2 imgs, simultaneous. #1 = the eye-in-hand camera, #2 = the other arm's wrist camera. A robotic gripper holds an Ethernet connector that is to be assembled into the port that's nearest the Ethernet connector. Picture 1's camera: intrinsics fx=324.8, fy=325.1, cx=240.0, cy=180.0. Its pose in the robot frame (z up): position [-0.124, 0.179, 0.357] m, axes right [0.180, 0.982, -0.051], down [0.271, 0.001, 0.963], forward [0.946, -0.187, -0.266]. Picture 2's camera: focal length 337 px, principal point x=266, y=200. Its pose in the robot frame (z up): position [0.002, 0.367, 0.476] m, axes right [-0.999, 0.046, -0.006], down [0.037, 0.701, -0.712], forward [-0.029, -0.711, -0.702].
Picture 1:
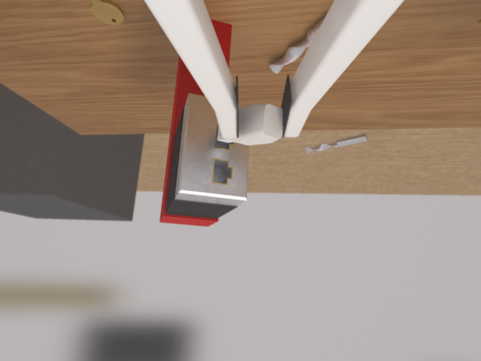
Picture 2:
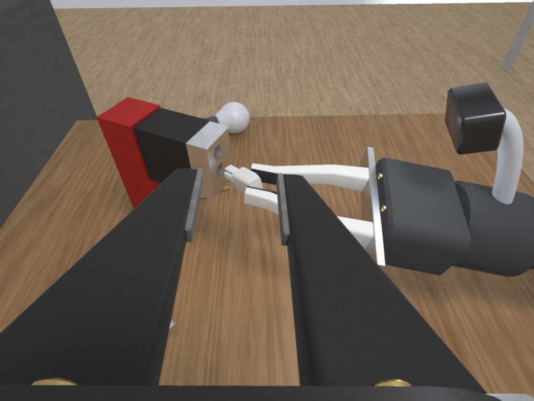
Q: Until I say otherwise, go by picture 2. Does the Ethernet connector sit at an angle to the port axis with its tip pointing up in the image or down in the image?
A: Up
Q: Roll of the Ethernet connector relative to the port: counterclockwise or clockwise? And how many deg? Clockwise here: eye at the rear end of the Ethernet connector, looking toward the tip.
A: Counterclockwise, 3 deg
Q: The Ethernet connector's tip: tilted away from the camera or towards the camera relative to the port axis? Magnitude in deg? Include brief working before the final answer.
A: If it were straight, the Ethernet connector would be seen about 65° from end-on
It's seen about 41° from end-on
Its rear end leans 65 - 41 = 24° towards the camera, so its tip points away from the camera
Answer: Away, 24 deg
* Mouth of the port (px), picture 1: x=223, y=137
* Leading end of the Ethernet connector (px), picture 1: x=223, y=130
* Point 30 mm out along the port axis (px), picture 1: x=239, y=113
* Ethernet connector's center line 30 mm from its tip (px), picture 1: x=262, y=123
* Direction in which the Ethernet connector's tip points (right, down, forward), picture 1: [-0.62, -0.02, 0.78]
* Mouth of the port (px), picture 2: x=220, y=170
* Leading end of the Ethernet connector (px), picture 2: x=229, y=171
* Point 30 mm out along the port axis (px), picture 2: x=251, y=179
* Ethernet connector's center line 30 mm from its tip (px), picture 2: x=250, y=183
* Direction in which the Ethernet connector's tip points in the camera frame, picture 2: [-0.65, -0.37, 0.66]
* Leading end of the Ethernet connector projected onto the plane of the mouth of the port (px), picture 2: x=221, y=169
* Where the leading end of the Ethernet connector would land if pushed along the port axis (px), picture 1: x=219, y=136
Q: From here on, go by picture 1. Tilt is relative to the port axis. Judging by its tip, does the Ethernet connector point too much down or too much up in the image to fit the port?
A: up
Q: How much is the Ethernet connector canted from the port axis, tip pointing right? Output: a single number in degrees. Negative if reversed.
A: -22
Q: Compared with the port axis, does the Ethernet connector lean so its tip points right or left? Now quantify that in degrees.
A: Left, 22 deg
